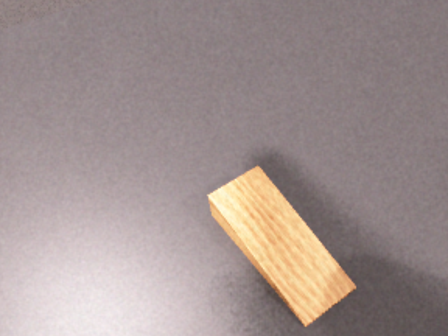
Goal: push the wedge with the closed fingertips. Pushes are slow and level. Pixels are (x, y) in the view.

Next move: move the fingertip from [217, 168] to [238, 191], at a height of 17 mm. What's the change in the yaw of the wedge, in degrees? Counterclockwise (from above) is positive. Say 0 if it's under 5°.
0
